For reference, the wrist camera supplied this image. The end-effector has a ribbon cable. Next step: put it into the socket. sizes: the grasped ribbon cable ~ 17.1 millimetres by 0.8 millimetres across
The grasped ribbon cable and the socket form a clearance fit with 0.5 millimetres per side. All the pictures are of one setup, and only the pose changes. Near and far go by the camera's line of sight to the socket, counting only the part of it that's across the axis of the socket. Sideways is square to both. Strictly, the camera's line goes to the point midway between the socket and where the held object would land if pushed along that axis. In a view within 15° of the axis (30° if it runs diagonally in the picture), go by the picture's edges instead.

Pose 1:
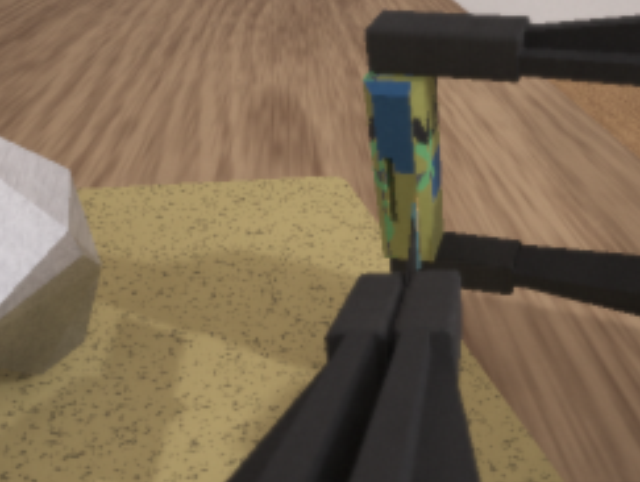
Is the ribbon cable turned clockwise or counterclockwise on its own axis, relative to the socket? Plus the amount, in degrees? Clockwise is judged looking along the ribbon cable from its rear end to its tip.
clockwise, 1 deg
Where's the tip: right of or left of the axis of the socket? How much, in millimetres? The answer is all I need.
right, 8.8 mm
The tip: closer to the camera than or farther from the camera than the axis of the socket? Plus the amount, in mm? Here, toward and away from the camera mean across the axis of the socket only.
farther, 2.3 mm
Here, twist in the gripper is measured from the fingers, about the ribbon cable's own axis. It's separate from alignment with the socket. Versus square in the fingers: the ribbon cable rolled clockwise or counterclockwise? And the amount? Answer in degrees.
clockwise, 3 deg
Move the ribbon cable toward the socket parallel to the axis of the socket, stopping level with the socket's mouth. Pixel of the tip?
(421, 213)

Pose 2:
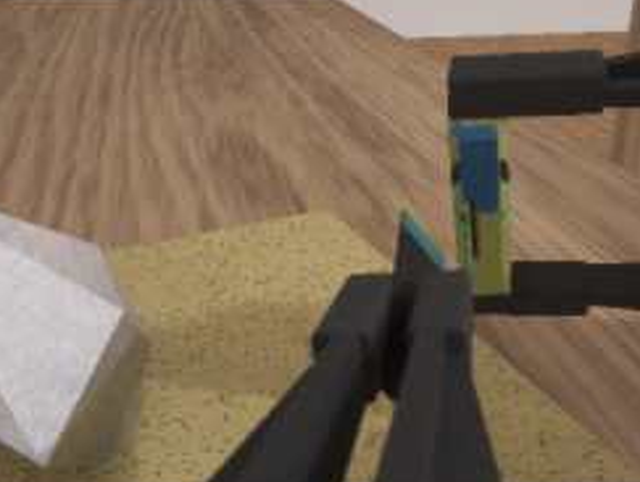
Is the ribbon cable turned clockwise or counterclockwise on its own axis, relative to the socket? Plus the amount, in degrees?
counterclockwise, 30 deg
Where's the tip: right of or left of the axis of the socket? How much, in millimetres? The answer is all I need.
left, 11.9 mm
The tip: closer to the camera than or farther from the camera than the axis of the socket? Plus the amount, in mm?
closer, 2.2 mm
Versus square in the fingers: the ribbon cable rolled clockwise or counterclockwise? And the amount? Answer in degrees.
counterclockwise, 30 deg
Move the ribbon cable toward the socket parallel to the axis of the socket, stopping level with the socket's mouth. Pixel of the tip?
(425, 222)

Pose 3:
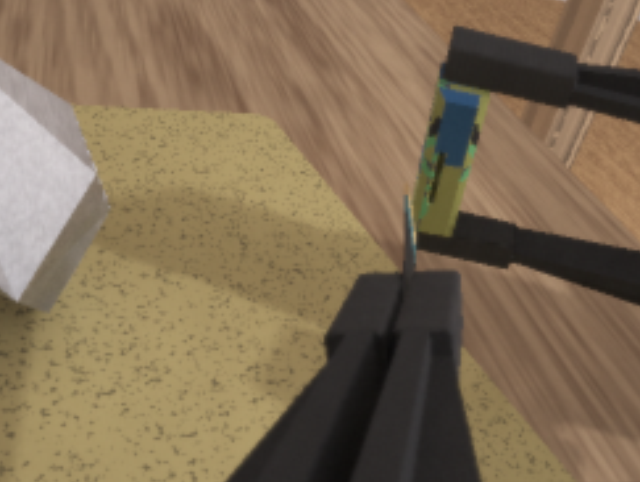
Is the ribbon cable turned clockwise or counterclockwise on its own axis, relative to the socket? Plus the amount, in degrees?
counterclockwise, 16 deg
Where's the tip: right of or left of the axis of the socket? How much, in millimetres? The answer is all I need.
left, 5.7 mm
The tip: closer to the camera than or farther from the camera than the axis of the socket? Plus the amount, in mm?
closer, 13.6 mm
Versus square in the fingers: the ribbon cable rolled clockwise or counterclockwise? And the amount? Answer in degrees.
0 deg
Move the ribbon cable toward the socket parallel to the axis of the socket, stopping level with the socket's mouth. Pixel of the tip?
(419, 135)

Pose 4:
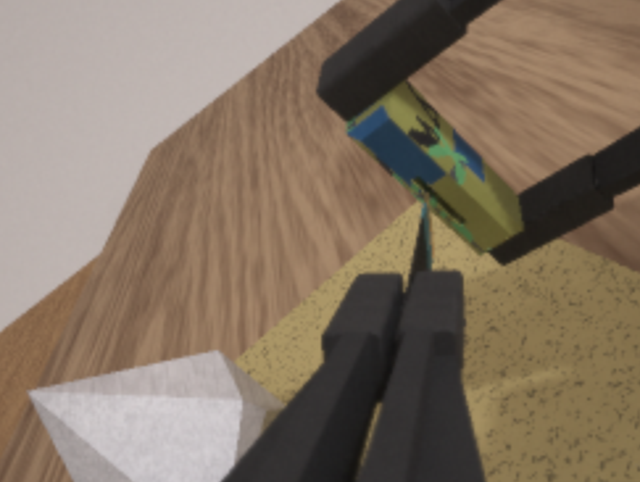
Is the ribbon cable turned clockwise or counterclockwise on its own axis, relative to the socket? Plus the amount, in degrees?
clockwise, 35 deg
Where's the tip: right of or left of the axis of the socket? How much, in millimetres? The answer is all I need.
left, 2.7 mm
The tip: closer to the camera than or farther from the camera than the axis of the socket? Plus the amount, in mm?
farther, 5.3 mm
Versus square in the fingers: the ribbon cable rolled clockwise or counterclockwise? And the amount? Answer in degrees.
0 deg
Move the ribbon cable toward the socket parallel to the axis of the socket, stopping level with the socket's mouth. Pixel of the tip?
(430, 219)

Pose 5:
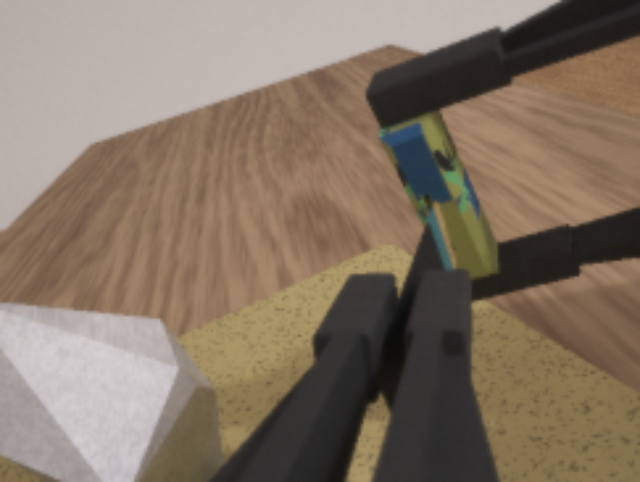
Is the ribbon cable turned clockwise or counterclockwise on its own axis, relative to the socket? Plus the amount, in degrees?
clockwise, 6 deg
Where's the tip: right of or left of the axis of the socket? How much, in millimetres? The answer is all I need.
right, 2.0 mm
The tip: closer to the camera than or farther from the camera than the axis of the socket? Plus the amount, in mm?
closer, 6.0 mm
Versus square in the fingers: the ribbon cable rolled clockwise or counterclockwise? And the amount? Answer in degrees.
counterclockwise, 12 deg
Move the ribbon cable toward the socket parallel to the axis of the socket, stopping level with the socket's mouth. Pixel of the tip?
(447, 204)

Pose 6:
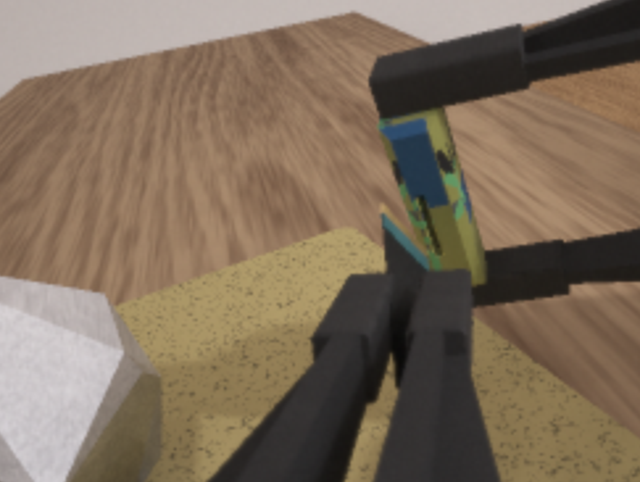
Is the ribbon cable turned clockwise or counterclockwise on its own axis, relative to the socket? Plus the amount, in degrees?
counterclockwise, 21 deg
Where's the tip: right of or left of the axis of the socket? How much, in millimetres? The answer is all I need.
left, 6.3 mm
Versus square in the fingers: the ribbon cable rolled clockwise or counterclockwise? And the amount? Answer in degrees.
counterclockwise, 32 deg
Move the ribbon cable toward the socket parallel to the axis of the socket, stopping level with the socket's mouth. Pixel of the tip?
(404, 226)
